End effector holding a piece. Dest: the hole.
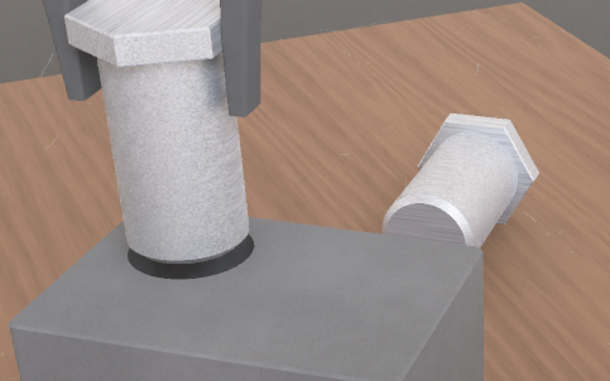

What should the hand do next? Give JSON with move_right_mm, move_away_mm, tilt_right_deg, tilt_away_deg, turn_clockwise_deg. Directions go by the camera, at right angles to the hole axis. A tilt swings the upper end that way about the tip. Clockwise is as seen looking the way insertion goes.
{"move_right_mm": 0.2, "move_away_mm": 0.3, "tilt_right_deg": 0, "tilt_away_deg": 0, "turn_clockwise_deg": 0}
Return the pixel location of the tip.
[189, 239]
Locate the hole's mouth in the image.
[191, 249]
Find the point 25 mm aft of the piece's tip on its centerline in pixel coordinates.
[176, 146]
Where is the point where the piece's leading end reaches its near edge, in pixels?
[192, 263]
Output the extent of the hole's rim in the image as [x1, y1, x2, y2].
[127, 221, 254, 279]
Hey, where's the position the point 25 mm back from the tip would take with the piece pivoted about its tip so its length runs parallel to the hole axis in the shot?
[177, 146]
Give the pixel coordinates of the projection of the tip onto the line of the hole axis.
[189, 238]
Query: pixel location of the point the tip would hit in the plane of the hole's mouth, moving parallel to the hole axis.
[190, 250]
